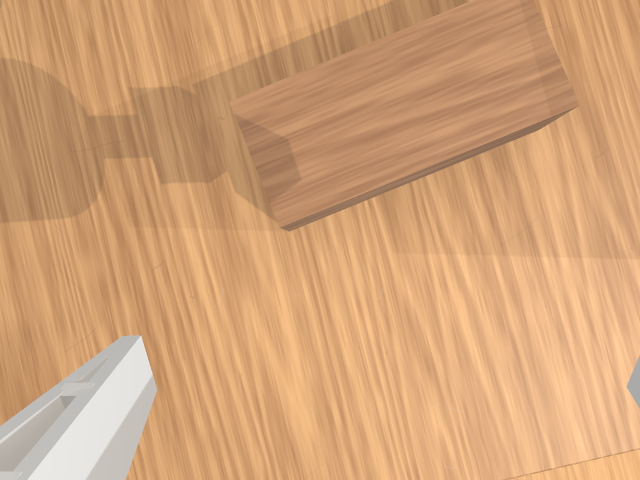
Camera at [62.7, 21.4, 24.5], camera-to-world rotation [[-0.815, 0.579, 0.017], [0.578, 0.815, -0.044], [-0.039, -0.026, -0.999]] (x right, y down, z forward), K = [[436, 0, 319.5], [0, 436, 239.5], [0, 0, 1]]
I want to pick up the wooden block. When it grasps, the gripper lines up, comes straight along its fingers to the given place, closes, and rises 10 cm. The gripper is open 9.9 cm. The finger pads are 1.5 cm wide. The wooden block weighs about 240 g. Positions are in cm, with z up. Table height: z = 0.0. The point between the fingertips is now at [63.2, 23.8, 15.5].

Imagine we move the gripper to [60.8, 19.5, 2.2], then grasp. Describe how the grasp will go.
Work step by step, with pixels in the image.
Open fingertips: [251, 201] and [444, 197]
Their height above the table: 2.2 cm
Way in: clear.
The fingers overlap it by 2.4 cm from their tips.
They meet a corner or a slope.
That's too steep for friction to hold.
Answer: It slips out as the fingers close.

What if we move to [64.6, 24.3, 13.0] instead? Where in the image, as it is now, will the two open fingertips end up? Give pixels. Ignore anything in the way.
[156, 386] and [537, 383]
